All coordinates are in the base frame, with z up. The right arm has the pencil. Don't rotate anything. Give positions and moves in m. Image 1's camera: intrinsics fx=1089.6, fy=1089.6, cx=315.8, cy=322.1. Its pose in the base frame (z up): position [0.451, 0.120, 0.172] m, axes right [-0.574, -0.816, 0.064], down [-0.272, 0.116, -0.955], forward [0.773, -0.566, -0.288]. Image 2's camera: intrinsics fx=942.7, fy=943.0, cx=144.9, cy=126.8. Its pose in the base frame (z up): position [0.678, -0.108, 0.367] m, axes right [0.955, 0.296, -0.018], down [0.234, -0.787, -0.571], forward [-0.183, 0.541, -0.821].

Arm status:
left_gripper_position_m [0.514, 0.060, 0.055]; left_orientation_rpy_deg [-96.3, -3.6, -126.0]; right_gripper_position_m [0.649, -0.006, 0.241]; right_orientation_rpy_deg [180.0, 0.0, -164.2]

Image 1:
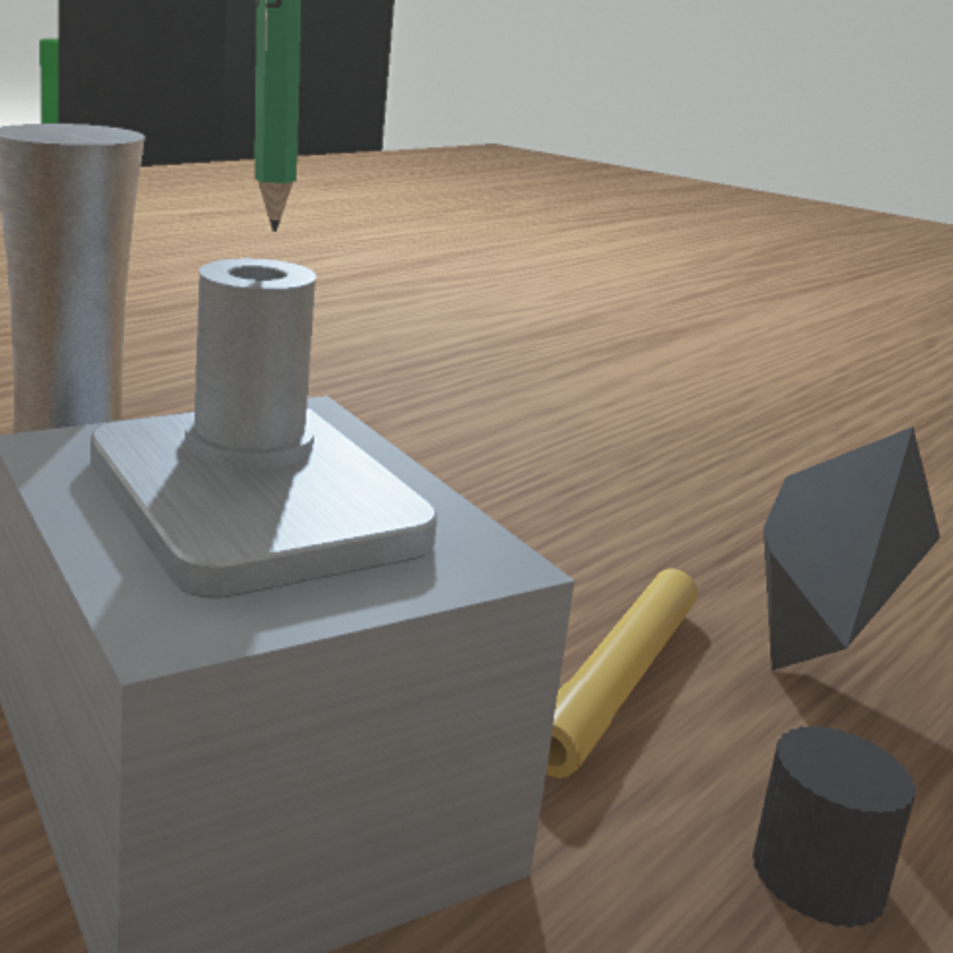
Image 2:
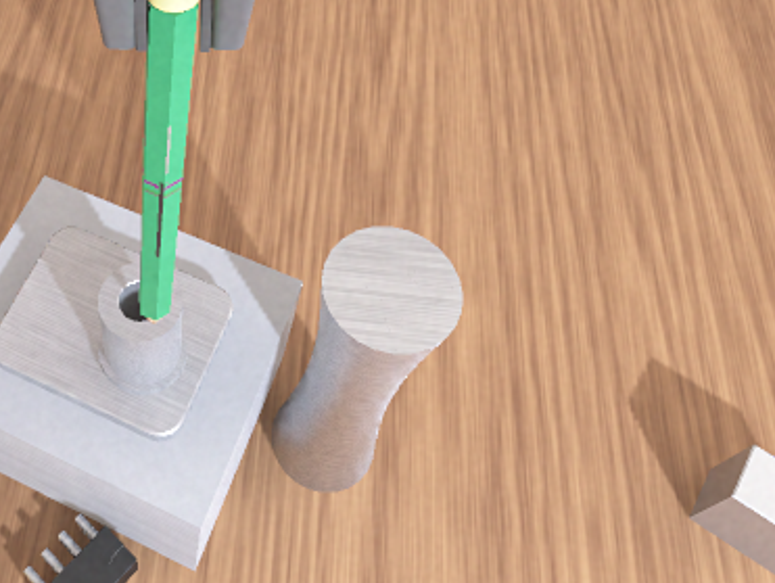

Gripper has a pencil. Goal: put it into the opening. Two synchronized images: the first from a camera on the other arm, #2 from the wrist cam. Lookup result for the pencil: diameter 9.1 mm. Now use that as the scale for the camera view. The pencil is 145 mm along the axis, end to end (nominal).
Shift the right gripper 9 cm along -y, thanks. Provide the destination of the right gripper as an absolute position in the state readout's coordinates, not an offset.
[0.649, -0.096, 0.241]
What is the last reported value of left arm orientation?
[-96.3, -3.6, -126.0]
